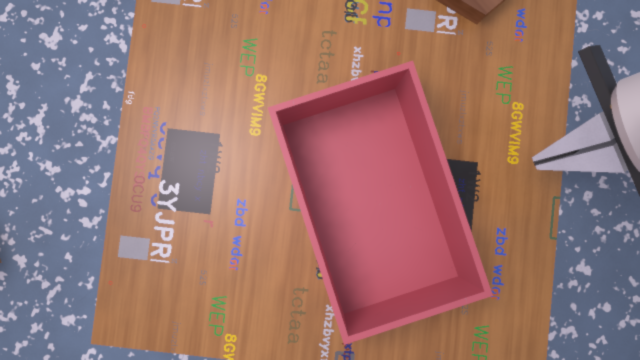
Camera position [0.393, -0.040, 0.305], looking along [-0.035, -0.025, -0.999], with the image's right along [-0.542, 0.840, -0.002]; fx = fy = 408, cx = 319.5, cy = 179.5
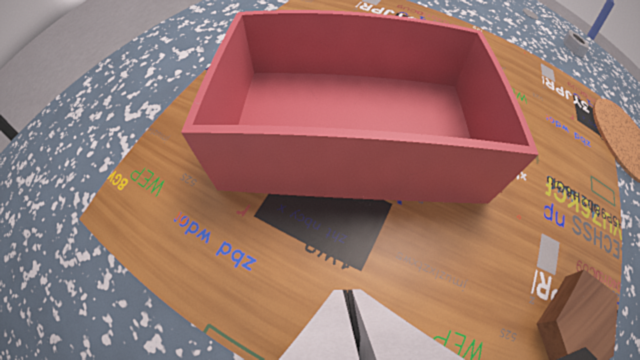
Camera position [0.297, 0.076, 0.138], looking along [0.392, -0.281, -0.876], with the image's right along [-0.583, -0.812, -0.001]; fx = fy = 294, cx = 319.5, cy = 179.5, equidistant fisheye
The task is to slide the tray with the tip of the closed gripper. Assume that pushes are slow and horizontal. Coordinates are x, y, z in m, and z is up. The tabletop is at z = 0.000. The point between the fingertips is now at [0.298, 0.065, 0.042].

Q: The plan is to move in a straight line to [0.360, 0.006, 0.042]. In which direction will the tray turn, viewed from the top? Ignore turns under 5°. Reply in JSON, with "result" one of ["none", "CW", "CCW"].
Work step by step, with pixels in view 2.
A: The push goes from [346, 305] to [366, 103].
In view 2, it goes mostly up.
The center of mass is at [361, 105]. Projected to the push's height, it's at [366, 74].
The push's line passes through the center of mass.
Pushing up, through the center of mass, slides it with almost no turn.
Answer: {"result": "none"}

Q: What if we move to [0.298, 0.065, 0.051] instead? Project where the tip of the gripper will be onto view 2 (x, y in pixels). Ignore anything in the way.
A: [348, 302]

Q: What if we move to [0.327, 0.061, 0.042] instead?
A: [306, 229]

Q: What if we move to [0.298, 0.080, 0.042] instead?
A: [308, 331]

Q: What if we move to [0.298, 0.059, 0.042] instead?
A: [362, 293]

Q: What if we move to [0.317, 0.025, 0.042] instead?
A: [401, 196]
